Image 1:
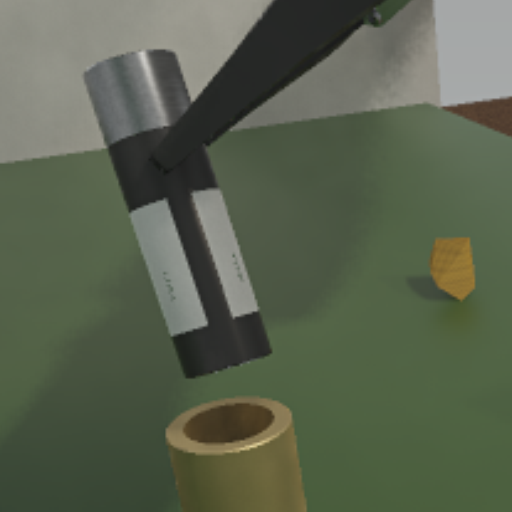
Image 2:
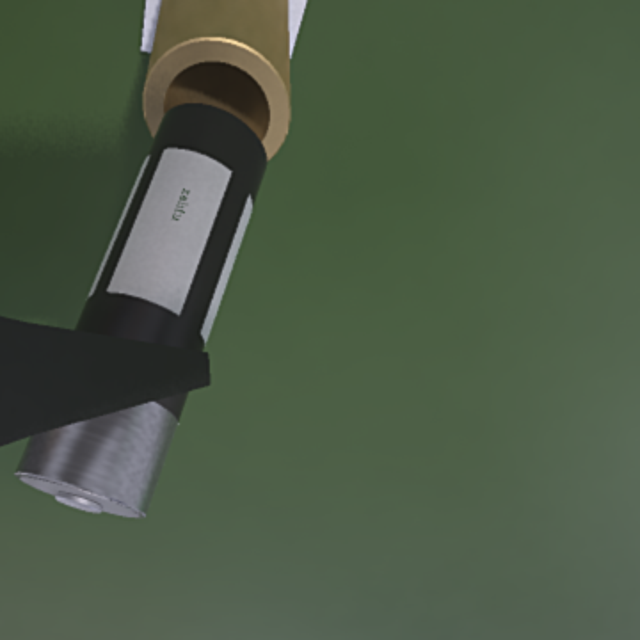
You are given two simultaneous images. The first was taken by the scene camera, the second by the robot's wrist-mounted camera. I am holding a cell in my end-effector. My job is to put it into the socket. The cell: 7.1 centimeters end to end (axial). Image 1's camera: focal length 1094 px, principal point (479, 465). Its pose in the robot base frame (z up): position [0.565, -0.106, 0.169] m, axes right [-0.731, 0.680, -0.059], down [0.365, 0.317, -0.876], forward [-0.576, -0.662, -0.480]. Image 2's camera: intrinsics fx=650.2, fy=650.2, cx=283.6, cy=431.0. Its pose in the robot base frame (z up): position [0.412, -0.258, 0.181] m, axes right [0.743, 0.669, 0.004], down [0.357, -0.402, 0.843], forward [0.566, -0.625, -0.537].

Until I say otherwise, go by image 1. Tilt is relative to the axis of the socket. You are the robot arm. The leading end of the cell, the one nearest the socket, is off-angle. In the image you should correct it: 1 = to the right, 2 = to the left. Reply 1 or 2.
2
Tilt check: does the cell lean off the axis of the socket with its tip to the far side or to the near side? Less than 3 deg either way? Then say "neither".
Near side
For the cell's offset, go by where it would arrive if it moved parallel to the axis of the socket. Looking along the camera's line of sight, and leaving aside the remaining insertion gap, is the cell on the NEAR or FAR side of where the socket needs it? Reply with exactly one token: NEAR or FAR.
NEAR
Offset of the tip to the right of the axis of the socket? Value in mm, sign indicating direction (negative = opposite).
2.6
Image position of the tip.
(229, 366)
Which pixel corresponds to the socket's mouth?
(229, 423)
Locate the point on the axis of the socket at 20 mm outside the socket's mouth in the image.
(214, 346)
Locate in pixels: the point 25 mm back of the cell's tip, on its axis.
(195, 262)
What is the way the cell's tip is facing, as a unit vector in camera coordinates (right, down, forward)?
[0.28, 0.94, 0.18]
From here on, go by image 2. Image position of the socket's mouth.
(217, 115)
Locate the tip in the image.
(214, 146)
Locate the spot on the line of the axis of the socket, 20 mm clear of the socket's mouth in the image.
(211, 176)
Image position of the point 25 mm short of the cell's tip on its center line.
(172, 257)
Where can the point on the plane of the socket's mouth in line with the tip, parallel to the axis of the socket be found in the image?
(218, 101)
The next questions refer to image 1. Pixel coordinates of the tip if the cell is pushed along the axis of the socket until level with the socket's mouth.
(240, 423)
